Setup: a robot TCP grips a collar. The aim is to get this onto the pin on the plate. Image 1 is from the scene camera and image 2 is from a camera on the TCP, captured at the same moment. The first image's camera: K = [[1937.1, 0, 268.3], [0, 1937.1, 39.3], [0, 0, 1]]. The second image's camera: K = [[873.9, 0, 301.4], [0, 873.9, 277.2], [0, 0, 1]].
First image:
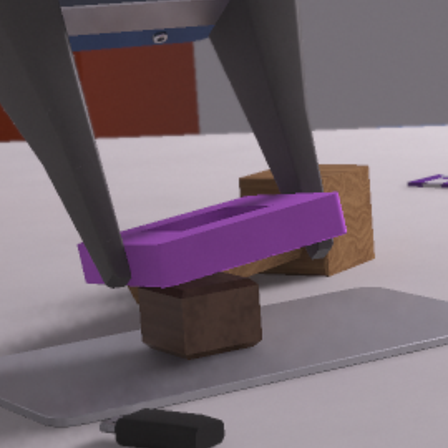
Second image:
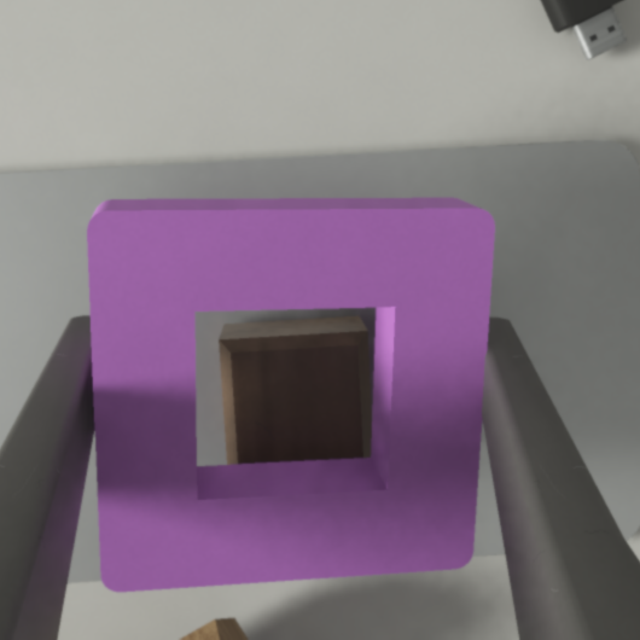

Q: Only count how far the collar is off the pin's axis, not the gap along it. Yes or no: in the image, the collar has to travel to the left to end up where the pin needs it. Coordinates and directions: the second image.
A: No
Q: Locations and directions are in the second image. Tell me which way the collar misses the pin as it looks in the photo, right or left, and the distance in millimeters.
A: Left, 2.2 millimeters
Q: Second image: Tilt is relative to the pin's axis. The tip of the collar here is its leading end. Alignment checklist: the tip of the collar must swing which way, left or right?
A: right
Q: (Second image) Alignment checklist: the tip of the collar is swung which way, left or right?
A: left
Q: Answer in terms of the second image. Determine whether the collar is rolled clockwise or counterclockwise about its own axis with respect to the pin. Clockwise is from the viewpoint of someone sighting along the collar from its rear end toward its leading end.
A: Clockwise
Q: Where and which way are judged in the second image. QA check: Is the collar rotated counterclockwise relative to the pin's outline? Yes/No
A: No
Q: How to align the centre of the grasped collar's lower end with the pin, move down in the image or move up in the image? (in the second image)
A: Down
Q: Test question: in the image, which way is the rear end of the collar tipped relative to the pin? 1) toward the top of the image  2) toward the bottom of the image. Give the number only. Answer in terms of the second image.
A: 2
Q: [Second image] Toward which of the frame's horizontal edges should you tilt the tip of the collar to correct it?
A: Toward the bottom edge
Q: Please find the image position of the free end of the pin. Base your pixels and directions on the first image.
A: (197, 279)
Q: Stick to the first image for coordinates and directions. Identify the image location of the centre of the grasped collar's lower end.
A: (214, 258)
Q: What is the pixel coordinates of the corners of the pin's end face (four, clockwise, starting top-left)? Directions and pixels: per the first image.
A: (146, 280), (210, 269), (248, 277), (183, 289)
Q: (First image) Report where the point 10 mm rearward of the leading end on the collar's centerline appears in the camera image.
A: (206, 224)
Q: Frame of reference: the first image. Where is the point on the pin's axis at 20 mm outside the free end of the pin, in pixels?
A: (192, 210)
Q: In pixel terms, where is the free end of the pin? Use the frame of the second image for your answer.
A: (297, 411)
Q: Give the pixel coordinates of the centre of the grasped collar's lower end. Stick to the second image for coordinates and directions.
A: (285, 377)
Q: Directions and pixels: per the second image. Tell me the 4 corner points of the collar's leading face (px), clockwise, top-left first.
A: (93, 198), (469, 197), (450, 531), (106, 552)
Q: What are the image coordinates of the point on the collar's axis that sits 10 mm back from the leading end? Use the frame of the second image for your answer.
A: (293, 400)
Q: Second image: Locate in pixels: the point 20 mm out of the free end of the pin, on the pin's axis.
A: (301, 446)
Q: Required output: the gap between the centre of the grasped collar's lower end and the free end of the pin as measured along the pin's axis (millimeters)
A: 6.6 mm
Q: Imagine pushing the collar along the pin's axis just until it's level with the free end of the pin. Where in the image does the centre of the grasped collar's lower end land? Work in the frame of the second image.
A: (284, 369)
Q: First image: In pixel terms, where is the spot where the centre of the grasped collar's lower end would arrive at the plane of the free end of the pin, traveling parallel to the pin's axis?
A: (215, 281)
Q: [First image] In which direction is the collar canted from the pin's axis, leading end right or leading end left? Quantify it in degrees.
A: Right, 9 deg
